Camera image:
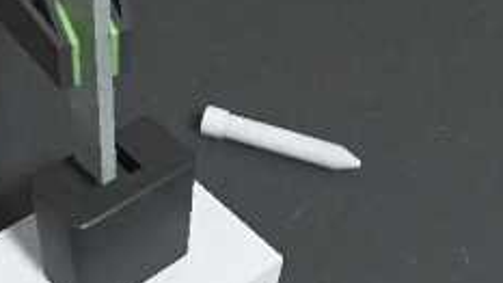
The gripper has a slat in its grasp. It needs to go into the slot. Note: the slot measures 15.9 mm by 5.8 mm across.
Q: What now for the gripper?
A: Move the slat 9.5 mm right and 12.1 mm farther from the camera. Then slide it straight in.
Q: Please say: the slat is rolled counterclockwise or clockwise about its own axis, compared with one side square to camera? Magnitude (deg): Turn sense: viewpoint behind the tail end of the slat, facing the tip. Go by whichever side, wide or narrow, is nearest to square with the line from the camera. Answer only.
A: 34.6° counterclockwise
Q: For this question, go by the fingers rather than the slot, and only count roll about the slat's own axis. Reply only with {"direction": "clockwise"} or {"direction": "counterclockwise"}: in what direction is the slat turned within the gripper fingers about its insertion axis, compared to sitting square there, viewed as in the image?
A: {"direction": "counterclockwise"}
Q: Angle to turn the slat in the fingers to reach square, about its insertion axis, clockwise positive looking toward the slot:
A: +19.2°
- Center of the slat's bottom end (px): [95, 168]
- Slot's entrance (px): [122, 157]
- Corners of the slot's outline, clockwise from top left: [102, 149], [115, 141], [142, 166], [129, 174]
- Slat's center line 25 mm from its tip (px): [92, 113]
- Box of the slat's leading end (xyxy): [75, 152, 115, 185]
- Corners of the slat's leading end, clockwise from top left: [75, 159], [88, 152], [115, 177], [102, 185]
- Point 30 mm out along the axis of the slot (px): [121, 94]
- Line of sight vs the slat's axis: 44.6°
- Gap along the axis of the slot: 7.4 mm
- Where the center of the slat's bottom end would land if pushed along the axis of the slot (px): [96, 183]
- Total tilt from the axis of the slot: 0.9°
